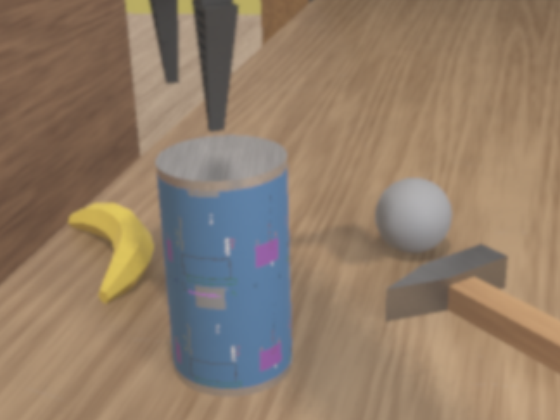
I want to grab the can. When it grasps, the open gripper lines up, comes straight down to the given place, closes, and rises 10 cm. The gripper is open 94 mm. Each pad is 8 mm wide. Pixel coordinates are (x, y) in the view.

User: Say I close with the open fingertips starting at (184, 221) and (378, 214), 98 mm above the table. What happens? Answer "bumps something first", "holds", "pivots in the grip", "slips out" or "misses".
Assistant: bumps something first
